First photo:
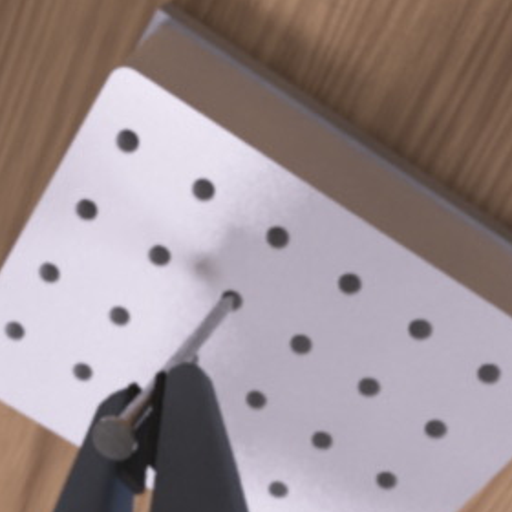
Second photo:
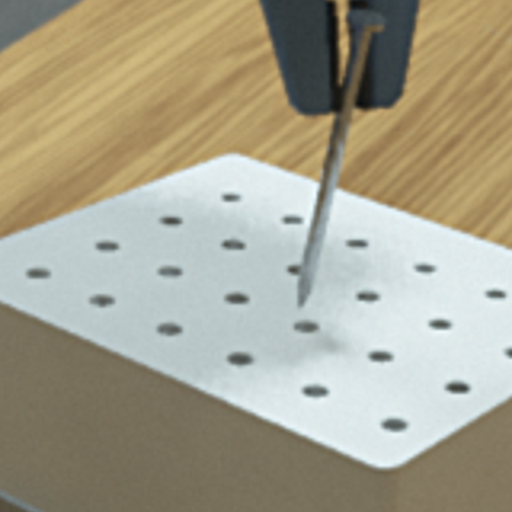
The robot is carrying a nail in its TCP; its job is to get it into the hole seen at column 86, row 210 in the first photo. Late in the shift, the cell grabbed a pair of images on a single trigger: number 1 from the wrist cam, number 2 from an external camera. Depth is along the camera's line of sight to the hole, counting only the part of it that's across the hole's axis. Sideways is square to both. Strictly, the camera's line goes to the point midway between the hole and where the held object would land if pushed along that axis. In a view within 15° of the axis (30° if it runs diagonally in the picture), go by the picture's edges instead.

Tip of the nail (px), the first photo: (232, 297)
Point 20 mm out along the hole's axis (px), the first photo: (50, 259)
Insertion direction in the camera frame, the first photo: [0.17, -0.48, 0.86]
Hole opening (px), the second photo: (458, 386)
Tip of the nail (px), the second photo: (299, 309)
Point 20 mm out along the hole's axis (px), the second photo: (466, 257)
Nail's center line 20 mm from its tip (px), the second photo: (326, 192)
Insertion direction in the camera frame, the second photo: [-0.07, 0.97, 0.24]
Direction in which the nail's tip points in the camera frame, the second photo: [-0.24, 0.92, 0.31]
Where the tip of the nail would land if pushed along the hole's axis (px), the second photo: (298, 333)
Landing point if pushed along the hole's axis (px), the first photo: (235, 286)
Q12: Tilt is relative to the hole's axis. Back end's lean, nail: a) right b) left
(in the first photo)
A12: b
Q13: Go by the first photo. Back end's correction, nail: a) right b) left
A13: a
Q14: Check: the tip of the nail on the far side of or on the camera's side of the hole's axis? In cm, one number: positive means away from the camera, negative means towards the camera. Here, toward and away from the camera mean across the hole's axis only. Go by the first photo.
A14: 0.04
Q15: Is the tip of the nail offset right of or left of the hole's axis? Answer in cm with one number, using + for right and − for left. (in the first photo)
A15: 2.82
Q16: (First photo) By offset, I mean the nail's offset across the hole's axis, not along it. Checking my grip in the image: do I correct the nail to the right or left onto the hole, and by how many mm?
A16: Left, 28.2 mm
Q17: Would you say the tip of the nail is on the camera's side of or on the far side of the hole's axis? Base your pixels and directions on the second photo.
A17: Far side
